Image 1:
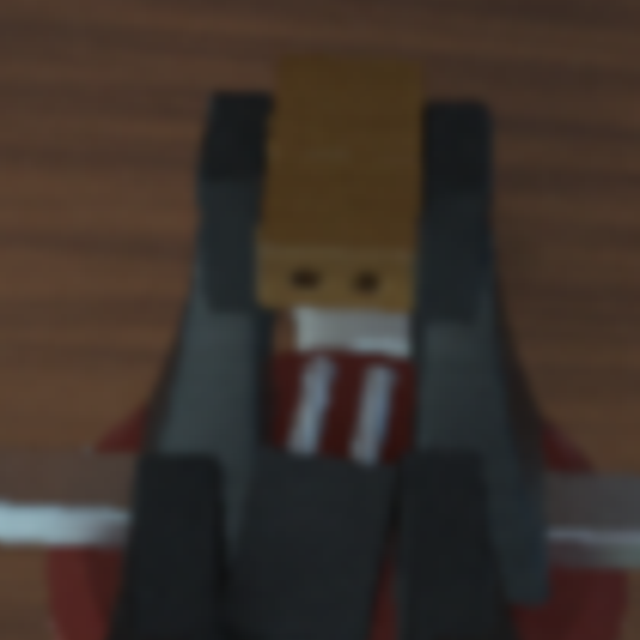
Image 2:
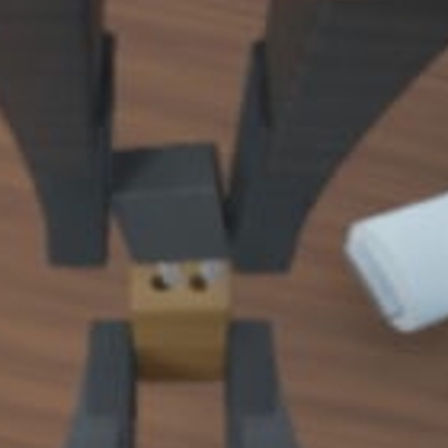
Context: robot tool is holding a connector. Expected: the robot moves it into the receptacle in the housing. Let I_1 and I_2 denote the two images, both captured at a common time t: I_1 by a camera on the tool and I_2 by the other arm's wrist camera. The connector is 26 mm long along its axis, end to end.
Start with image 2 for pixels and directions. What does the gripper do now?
Swing the connector's rear end 8° right and 6° farther from the camera, pivoting on its leading end. Shift the connector 1.6 mm left and 3.2 mm farther from the camera. Then guide it straight in.
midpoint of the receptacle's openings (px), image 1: [337, 283]
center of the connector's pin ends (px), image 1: [351, 368]
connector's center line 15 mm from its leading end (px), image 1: [317, 526]
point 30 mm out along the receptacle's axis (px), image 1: [317, 594]
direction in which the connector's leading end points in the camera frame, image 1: [0.16, -0.82, 0.54]
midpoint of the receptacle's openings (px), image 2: [180, 281]
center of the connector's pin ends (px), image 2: [192, 277]
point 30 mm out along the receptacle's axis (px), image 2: [180, 138]
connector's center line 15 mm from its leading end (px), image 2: [176, 219]
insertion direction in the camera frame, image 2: [-0.03, 0.56, 0.83]
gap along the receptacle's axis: 6.5 mm
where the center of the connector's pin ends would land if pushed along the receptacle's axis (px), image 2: [192, 302]
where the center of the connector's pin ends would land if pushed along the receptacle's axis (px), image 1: [354, 307]
